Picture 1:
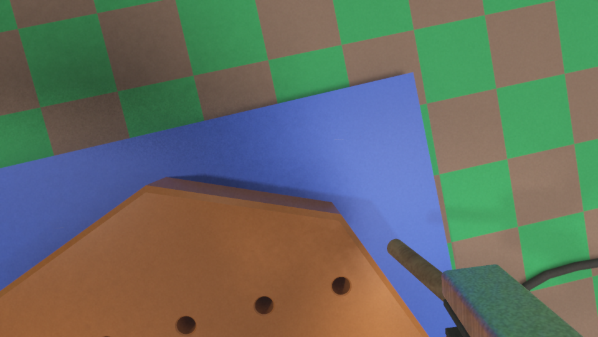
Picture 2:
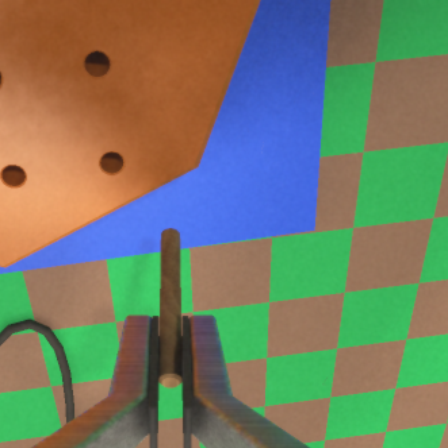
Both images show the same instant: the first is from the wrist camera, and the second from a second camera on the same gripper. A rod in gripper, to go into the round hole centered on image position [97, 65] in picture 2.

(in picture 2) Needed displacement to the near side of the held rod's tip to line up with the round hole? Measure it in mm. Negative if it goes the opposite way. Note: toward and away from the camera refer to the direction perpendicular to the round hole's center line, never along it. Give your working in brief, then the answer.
Picture 2: leading end at [170, 233], round hole at [97, 65]
Picture 1: leading end at [393, 246], round hole at [264, 305]
Let g be the gap along the axis, d the offset away from picture 2's camera, and s the offset to the right in picture 2
s ≈ 9.8 mm
In picture 2 it looks 42.7 mm out along the axis: 0.34 g + 0.94 d - 0.08 s = 42.7
In picture 1 it looks -18.1 mm out along the axis: 0.43 g - 0.33 d - 0.84 s = -18.1
Solving: g = 9.8 mm, d = 42.7 mm
So: 42.7

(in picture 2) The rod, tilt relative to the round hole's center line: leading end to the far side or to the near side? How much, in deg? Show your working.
If it were straight, the rod would be seen about 34° from end-on
It's seen about 42° from end-on
Its rear end leans 42 - 34 = 8° to the far side, so its leading end points to the near side
So: 8° to the near side

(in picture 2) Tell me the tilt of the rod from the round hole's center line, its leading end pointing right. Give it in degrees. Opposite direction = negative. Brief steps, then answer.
Leading end at [170, 233]
30 mm back along its center line: [170, 321]
If it were straight, that would be at [186, 305]
The difference has a component of 18.9 px left
At about 4.35 px/mm, that's 18.9 / 4.35 = 4.3 mm
Its rear end leans asin(4.3 / 30) = 8° that way, so its leading end points right
So: 8

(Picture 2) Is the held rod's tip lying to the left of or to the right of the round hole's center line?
right
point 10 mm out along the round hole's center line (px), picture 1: [262, 321]
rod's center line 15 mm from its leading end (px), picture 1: [421, 269]
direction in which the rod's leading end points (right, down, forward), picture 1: [-0.24, -0.19, 0.95]
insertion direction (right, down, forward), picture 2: [-0.12, -0.64, 0.76]
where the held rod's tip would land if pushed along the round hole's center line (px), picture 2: [165, 213]
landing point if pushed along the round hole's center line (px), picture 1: [384, 236]

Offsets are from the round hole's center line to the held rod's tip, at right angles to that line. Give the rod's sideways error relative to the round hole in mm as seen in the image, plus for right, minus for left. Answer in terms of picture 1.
+42.9 mm

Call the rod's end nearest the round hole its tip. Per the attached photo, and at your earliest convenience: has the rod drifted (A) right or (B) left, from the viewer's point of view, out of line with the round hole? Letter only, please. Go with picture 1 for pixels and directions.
A
